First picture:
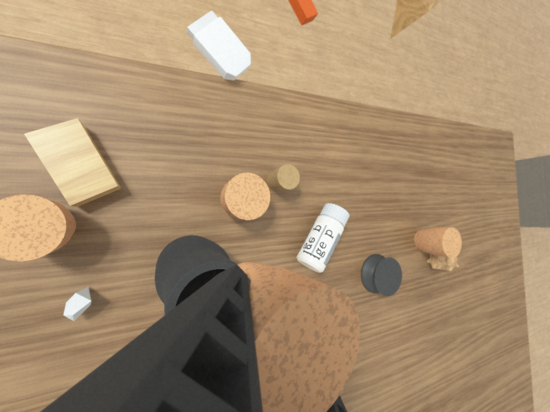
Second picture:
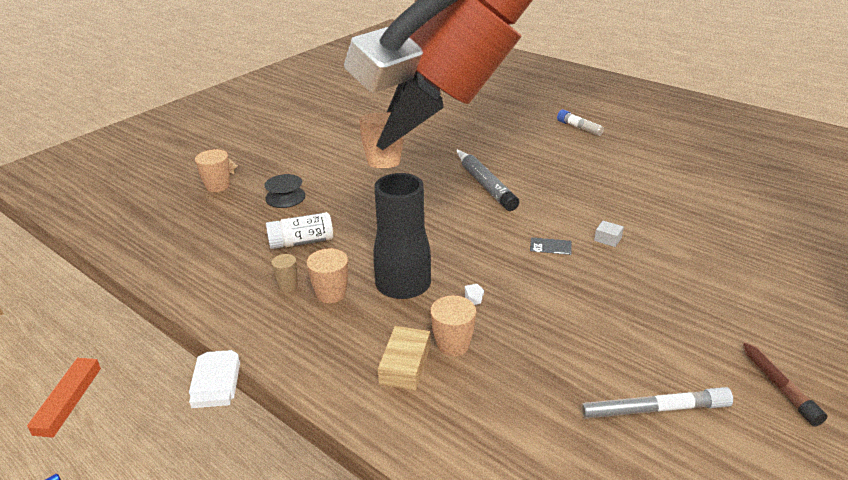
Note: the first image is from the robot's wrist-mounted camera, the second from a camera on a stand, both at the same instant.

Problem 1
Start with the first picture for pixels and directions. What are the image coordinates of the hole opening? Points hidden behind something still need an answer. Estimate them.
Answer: x=216, y=308
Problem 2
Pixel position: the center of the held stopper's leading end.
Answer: x=243, y=296
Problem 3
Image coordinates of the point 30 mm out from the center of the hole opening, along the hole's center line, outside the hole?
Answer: x=236, y=340
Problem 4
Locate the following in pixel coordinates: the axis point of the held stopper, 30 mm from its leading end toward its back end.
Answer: x=295, y=346
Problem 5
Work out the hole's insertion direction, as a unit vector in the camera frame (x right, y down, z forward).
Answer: [-0.42, 0.05, 0.91]
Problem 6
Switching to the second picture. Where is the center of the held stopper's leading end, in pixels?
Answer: x=383, y=163
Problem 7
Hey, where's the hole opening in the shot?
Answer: x=398, y=184
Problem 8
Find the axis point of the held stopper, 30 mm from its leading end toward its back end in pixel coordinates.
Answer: x=382, y=124
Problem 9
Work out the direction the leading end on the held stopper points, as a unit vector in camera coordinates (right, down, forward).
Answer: [0.03, 0.92, 0.40]
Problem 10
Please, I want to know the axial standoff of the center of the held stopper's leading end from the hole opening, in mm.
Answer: 21.7 mm
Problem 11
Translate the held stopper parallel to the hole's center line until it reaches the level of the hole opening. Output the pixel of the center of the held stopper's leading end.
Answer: x=385, y=187
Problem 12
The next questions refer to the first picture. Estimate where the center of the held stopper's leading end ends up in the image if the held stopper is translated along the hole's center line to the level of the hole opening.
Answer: x=228, y=282
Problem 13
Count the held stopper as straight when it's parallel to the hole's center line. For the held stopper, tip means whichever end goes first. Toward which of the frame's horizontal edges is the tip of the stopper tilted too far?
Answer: Toward the top edge
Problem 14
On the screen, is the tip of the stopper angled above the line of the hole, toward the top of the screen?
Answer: Yes
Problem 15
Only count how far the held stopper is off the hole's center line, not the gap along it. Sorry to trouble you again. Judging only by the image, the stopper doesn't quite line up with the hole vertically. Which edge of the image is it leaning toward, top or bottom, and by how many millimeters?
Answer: Top, 10.1 mm
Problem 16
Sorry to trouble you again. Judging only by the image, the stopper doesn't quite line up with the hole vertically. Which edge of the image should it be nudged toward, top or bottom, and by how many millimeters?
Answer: Bottom, 10.1 mm
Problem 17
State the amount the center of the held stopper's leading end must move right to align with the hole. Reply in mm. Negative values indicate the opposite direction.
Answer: -4.9
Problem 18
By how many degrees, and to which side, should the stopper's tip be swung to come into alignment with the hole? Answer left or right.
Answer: 7 degrees, right
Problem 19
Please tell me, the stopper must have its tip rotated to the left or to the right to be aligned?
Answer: To the right.
